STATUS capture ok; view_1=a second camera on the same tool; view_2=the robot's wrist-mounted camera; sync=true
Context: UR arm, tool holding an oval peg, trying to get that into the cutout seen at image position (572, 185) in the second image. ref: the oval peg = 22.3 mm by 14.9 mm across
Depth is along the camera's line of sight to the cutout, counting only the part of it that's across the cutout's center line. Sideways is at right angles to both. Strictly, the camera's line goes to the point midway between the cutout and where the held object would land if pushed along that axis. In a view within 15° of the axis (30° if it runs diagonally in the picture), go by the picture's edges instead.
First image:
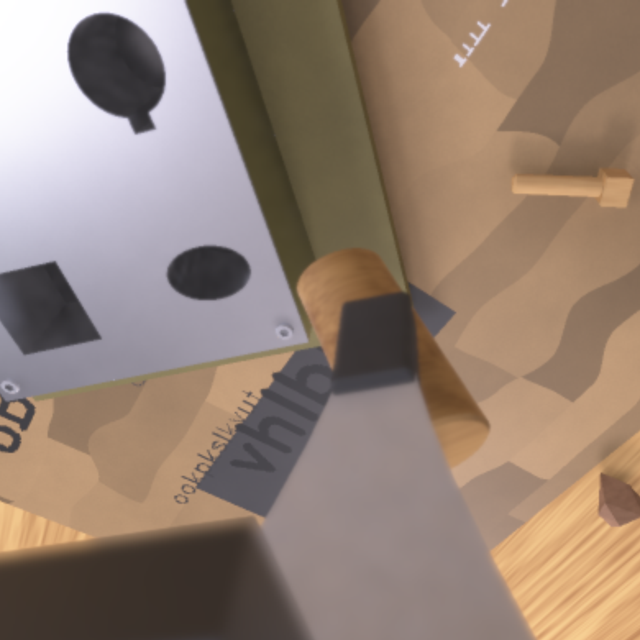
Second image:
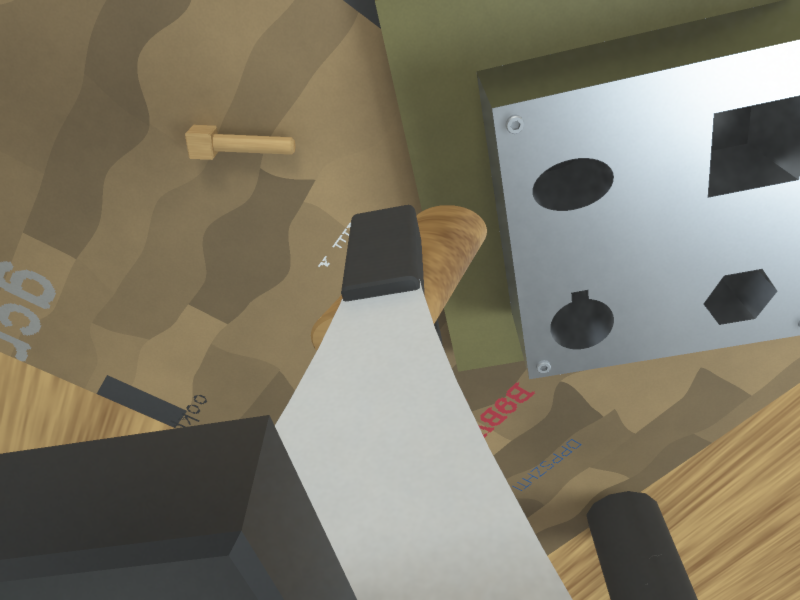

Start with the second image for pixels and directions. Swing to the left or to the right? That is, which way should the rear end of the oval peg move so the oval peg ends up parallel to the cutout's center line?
right
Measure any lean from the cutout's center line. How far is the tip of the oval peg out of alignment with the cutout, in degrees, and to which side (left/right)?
16 degrees, right
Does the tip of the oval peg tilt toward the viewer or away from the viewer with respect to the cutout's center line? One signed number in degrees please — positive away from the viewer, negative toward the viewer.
13
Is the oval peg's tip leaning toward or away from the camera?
It's leaning away from the camera.
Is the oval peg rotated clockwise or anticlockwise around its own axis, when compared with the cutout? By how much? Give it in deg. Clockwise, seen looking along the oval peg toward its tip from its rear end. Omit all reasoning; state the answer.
clockwise, 1°
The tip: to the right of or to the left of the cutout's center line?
left
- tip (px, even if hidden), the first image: (339, 275)
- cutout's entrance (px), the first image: (208, 273)
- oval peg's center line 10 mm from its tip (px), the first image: (351, 297)
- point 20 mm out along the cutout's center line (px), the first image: (190, 310)
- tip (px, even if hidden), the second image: (448, 229)
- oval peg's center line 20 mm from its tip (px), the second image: (426, 258)
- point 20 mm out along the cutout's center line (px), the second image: (590, 215)
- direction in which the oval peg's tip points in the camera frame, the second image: [0.34, -0.45, 0.82]
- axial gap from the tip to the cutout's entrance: 14.9 mm
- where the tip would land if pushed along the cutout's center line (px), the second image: (445, 206)
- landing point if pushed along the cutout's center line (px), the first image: (343, 249)
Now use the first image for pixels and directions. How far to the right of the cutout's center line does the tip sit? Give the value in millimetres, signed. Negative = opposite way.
31.6
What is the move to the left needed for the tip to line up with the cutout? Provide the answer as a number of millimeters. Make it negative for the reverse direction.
31.6
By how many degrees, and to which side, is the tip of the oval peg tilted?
20° to the left
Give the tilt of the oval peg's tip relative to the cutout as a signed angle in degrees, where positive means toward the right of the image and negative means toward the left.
-20°
